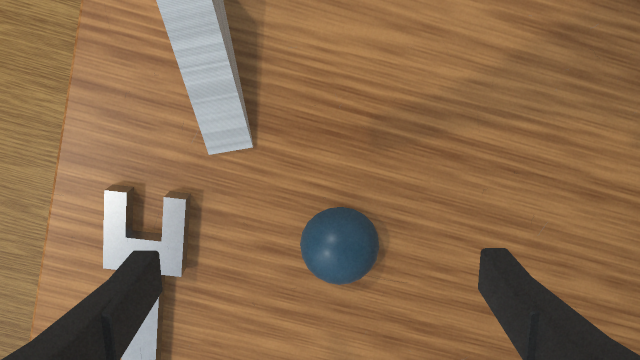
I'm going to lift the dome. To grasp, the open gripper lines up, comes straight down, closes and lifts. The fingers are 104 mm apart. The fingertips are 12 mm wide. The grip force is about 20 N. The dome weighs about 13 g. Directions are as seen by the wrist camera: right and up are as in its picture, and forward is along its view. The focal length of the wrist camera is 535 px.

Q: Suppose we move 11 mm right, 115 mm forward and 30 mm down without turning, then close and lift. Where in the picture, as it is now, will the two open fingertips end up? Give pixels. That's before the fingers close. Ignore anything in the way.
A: [244, 291] and [435, 289]

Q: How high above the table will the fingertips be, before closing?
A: 10 mm

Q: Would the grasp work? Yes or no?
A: No

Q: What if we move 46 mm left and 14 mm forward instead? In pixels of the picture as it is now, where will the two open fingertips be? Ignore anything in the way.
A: [42, 264] and [336, 262]

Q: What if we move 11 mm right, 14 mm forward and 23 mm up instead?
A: [205, 198] and [499, 197]

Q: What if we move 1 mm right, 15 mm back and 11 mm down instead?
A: [150, 316] and [497, 313]

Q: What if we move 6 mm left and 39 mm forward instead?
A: [175, 254] and [435, 253]
